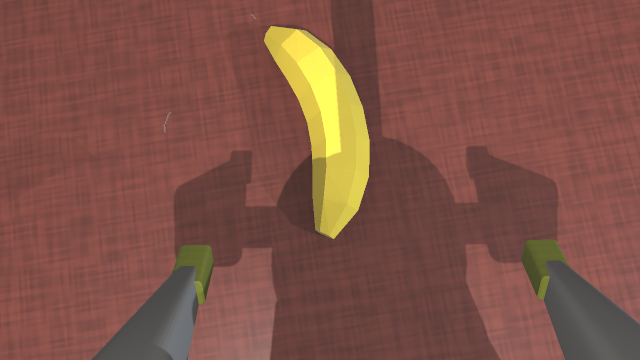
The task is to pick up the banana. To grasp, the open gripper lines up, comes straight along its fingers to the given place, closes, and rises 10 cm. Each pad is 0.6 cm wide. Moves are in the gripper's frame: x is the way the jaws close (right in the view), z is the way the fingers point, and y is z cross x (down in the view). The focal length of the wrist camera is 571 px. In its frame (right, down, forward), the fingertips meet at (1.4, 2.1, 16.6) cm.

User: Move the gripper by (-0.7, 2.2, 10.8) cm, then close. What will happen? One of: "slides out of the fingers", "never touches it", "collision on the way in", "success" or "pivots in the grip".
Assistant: success
